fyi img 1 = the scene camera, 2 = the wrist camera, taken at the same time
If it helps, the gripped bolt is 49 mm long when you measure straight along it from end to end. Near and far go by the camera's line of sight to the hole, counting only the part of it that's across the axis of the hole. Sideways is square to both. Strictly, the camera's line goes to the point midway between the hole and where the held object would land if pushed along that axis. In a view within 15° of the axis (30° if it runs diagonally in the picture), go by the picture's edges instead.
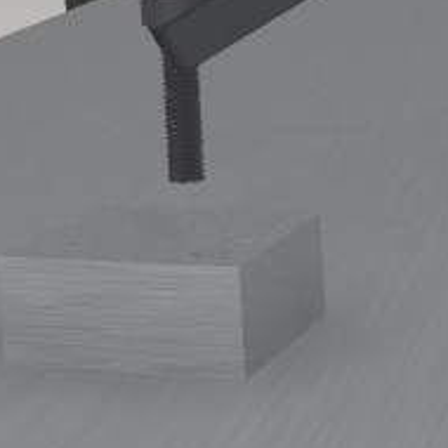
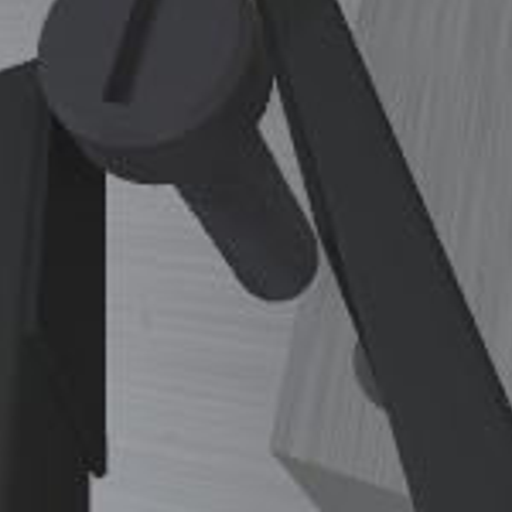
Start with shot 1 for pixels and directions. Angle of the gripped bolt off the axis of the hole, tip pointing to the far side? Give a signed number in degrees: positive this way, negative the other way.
1

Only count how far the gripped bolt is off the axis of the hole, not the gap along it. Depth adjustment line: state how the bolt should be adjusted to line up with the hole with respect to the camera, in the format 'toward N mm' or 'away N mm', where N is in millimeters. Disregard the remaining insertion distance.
away 9.0 mm

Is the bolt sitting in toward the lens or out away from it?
in
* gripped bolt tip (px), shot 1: (186, 179)
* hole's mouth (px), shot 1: (210, 254)
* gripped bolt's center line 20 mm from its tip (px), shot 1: (182, 104)
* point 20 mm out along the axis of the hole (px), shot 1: (206, 180)
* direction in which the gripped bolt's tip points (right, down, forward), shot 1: [0.07, 0.99, 0.12]
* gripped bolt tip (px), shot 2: (276, 256)
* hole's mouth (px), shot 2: (397, 363)
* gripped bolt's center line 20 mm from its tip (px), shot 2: (230, 179)
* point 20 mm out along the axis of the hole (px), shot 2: (369, 303)
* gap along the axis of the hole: 22.1 mm
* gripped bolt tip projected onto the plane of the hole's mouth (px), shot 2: (315, 324)
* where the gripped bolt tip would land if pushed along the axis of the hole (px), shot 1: (191, 262)
